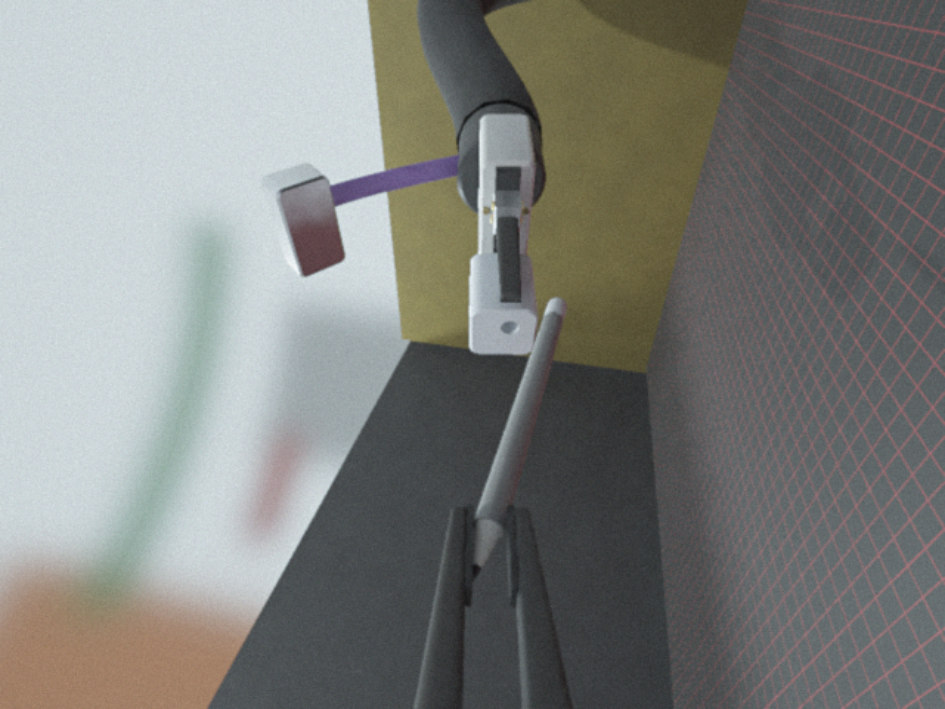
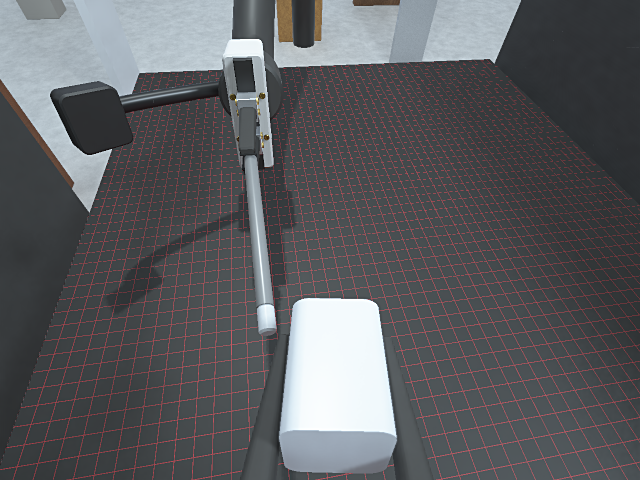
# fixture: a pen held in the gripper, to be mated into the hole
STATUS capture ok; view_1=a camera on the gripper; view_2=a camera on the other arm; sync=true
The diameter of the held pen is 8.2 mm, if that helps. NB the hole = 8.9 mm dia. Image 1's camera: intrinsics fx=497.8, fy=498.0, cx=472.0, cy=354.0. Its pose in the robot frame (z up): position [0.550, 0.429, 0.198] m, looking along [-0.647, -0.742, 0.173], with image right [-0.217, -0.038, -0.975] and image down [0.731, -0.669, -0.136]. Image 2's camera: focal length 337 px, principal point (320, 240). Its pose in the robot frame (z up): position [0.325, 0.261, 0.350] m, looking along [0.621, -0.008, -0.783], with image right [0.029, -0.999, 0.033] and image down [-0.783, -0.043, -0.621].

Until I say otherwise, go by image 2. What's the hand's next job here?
Tilt the pen's tail end 13° right and 15° to the far side, pivoting on its leading end. Move the pen 23.0 mm right and 21.7 mm to the near side. Then slide it straight in.
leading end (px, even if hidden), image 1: (558, 305)
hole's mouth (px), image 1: (509, 327)
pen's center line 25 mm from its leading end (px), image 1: (548, 335)
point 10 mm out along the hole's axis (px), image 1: (510, 342)
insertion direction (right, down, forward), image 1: [0.01, -0.74, 0.67]
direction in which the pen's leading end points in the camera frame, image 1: [0.28, -0.56, 0.78]
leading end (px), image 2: (267, 333)
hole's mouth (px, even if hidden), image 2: (323, 329)
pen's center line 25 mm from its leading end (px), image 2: (263, 284)
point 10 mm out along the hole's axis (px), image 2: (323, 309)
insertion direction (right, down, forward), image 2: [-0.02, 0.64, -0.77]
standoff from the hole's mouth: 10.9 mm
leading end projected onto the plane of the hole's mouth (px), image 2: (264, 355)
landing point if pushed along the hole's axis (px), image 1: (555, 288)
